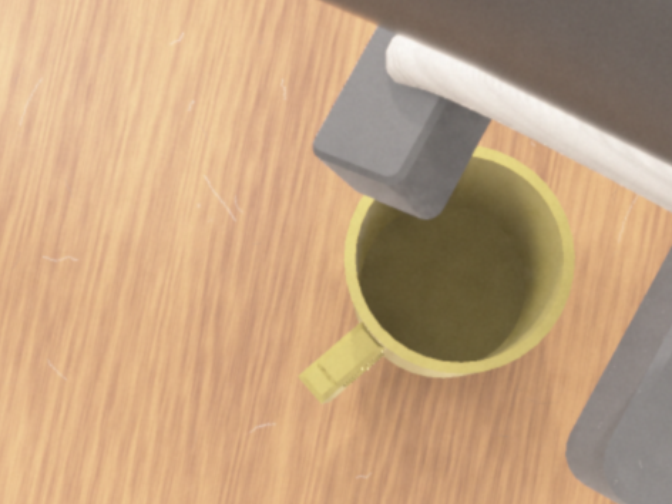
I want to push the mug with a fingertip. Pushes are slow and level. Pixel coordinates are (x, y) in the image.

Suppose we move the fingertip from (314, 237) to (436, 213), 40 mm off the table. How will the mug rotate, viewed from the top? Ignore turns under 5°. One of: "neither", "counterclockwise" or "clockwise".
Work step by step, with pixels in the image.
In the image, it goes mostly right.
The center of mass is at (435, 287).
The push's line passes above the center of mass.
Pushing right, above the center of mass, turns it clockwise.
Answer: clockwise
